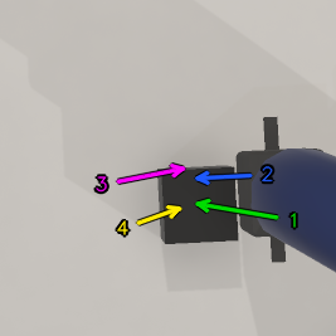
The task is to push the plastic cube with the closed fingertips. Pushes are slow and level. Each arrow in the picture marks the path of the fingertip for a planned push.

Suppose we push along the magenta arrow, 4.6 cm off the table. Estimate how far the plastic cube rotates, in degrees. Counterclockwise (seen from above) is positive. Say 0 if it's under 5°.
-25

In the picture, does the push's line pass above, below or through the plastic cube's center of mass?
Above it

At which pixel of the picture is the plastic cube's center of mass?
(196, 203)

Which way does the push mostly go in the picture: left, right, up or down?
right

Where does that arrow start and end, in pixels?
From (118, 181) to (182, 168)
